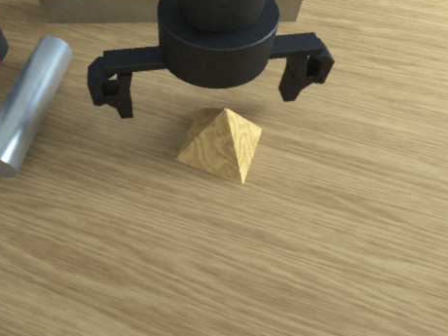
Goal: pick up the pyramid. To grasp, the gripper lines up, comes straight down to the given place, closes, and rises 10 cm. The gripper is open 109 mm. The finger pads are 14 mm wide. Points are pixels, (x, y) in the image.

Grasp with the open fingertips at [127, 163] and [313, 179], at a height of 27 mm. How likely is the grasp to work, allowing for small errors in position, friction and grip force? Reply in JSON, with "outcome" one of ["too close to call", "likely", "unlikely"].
{"outcome": "unlikely"}
